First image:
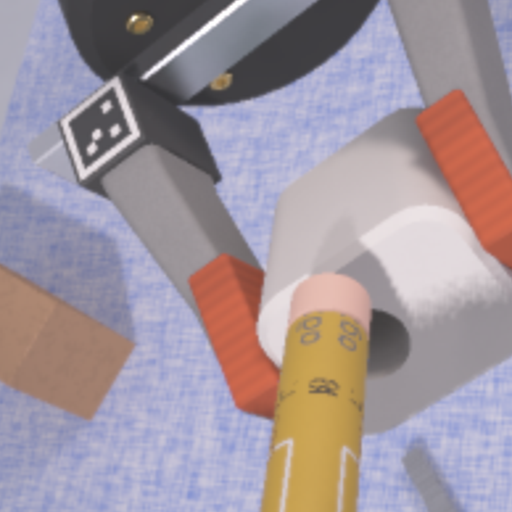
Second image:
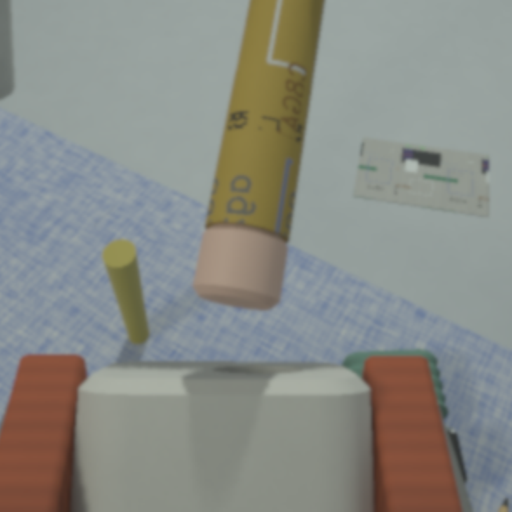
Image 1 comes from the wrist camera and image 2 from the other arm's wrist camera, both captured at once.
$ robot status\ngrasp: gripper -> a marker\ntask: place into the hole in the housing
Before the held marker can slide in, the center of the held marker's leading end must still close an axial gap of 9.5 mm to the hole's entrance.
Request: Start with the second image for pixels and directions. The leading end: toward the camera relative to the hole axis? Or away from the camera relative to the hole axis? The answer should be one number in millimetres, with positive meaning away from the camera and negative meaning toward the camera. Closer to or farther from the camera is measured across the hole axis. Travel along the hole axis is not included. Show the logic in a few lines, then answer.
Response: The second image: leading end at (234, 302), hole at (257, 369)
The first image: leading end at (331, 299), hole at (369, 344)
Let g be the gap along the axis, d the offset away from the second image's camera, and s the offset to the right in the second image
s ≈ -3.3 mm
In the second image it looks 8.3 mm out along the axis: 1.0 g + 0.08 d = 8.3
In the first image it looks -6.8 mm out along the axis: 0.52 g + 0.7 d + 0.49 s = -6.8
Solving: g = 9.5 mm, d = -14.4 mm
Final answer: -14.4
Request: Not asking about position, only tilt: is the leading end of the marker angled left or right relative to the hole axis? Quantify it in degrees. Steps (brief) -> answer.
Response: Leading end at (234, 302)
30 mm back along its center line: (270, 96)
If it were straight, that would be at (237, 84)
The difference has a component of 33.1 px right
At about 6.82 px/mm, that's 33.1 / 6.82 = 4.9 mm
Its tail end leans asin(4.9 / 30) = 9° that way, so its leading end points left
Final answer: left, 9 deg
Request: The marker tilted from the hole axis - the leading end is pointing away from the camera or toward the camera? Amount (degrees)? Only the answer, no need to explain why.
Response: toward, 8 deg
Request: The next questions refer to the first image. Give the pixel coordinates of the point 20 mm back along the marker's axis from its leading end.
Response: (321, 396)
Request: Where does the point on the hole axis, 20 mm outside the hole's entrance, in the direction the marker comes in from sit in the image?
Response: (370, 416)
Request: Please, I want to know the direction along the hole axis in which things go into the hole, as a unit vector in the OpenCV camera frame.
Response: [0.02, -0.48, 0.87]
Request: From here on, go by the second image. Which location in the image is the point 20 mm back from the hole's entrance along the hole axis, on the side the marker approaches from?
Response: (258, 230)
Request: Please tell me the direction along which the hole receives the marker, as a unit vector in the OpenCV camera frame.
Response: [-0.01, 0.95, -0.30]
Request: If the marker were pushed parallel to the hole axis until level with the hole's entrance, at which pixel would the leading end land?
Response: (233, 379)
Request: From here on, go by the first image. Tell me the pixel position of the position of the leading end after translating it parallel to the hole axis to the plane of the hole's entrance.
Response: (332, 270)
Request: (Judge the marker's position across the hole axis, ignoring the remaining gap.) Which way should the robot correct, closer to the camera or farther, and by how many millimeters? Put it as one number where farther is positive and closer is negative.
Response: +13.5 mm
